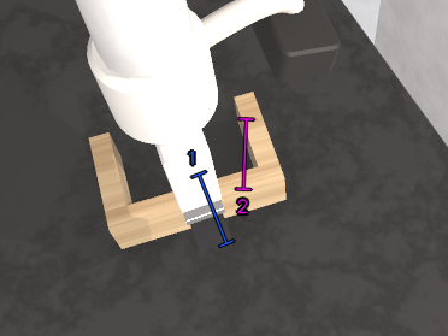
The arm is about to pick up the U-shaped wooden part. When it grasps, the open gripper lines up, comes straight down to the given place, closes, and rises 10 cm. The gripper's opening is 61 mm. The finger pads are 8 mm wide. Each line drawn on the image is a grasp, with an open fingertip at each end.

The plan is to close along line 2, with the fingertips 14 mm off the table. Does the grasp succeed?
No
